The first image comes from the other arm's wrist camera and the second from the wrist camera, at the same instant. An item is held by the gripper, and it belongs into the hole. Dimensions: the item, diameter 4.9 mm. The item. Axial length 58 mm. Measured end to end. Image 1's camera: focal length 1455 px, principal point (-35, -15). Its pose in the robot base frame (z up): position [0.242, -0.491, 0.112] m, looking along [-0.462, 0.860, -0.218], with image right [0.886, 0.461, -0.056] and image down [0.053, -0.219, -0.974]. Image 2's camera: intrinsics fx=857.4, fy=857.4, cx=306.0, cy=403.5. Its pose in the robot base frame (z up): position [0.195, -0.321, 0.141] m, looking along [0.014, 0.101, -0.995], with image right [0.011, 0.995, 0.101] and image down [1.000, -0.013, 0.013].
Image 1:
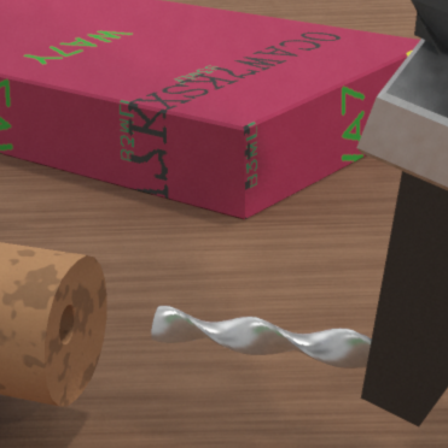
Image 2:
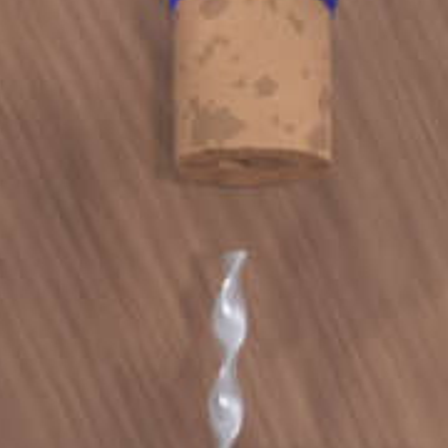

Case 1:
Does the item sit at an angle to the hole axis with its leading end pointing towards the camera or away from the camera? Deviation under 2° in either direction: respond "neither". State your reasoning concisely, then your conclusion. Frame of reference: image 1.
If it were straight, the item would be seen about 71° from end-on
It's seen about 66° from end-on
Its tail end leans 71 - 66 = 5° towards the camera, so its leading end points away from the camera
Answer: Away

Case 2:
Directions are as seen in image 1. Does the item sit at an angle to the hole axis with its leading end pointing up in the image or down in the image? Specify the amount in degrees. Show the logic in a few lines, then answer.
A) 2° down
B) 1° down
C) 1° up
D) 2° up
Leading end at (156, 323)
20 mm back along its center line: (299, 342)
If it were straight, that would be at (302, 347)
The difference has a component of 4.8 px up in the image
At about 7.89 px/mm, that's 4.8 / 7.89 = 0.6 mm
Its tail end leans asin(0.6 / 20) = 2° that way, so its leading end points down in the image
Answer: A

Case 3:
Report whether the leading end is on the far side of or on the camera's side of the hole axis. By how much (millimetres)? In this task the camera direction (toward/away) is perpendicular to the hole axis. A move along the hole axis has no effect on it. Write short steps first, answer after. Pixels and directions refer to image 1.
Image 1: leading end at (156, 323), hole at (67, 324)
Image 2: leading end at (233, 254), hole at (231, 162)
Let g be the gap along the axis, d the offset away from image 1's camera, and s the offset downward in image 1
s ≈ -2.2 mm
In image 1 it looks 11.8 mm out along the axis: 0.93 g + 0.38 d = 11.8
In image 2 it looks 0.1 mm across the axis (right is positive): 0.88 d - 0.48 s = 0.1
Solving: g = 13.1 mm, d = -1.1 mm
Answer: Camera's side, 1.1 mm
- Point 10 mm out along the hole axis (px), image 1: (134, 336)
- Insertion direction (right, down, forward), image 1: [-0.89, -0.05, 0.46]
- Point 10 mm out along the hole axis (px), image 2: (232, 234)
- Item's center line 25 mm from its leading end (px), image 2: (224, 435)
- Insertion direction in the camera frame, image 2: [-0.01, -1.00, -0.01]
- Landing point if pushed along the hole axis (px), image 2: (232, 158)
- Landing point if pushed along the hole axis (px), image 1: (66, 308)

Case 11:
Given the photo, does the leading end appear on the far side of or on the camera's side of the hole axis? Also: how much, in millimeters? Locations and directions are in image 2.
Camera's side, 2.5 mm

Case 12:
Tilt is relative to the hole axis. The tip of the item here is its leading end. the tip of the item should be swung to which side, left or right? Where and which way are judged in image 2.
left
